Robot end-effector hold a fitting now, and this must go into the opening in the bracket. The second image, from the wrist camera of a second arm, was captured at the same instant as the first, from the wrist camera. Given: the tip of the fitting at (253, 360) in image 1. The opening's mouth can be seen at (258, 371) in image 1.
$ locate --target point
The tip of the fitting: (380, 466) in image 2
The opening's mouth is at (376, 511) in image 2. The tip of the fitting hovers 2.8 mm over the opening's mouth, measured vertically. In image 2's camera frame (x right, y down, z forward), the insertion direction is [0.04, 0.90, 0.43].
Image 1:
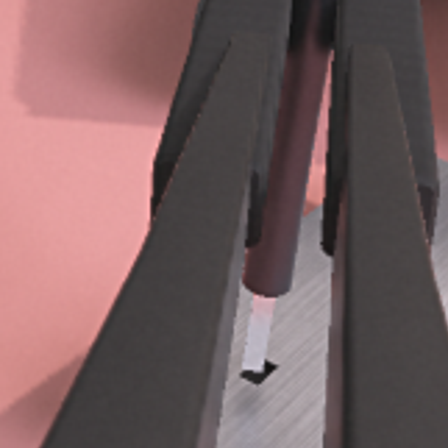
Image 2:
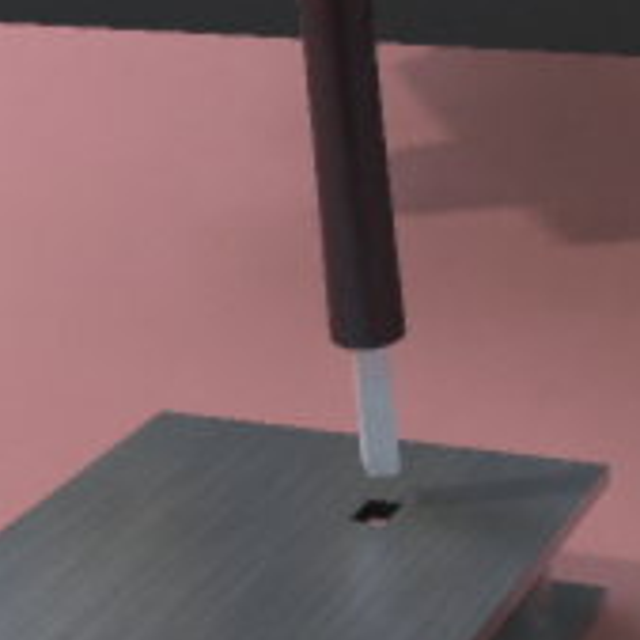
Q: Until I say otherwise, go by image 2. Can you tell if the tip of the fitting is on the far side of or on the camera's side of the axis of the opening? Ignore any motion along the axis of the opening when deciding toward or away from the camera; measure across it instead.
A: far side
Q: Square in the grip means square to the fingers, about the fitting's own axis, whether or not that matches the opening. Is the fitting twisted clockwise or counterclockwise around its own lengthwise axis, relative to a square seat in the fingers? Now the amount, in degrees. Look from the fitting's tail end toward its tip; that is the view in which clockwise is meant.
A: Can't tell exactly from this view: probably between 14° clockwise and 16° counterclockwise. I'd look again from closer, or from another side.
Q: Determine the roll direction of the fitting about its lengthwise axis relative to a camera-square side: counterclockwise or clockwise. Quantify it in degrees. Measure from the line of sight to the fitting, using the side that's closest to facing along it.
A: Hard to tell from this view: probably between 1° counterclockwise and 37° counterclockwise. A closer look or another angle would help.
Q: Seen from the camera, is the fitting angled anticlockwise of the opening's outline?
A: Yes
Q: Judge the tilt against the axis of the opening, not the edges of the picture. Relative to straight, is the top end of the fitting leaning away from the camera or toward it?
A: It leans 2 degrees toward the camera.
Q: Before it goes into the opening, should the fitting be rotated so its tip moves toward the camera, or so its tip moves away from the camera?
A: It should be rotated so its tip moves toward the camera.
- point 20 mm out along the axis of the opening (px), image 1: (273, 221)
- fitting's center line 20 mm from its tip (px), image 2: (355, 208)
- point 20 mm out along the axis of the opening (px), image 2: (367, 251)
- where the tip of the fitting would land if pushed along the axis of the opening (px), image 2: (381, 501)
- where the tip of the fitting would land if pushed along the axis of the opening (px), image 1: (251, 381)
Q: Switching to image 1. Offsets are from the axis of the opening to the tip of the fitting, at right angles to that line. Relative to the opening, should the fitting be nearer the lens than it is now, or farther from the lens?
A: Farther
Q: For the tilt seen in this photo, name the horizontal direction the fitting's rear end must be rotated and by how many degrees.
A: Left, 4°
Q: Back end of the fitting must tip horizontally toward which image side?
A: Left
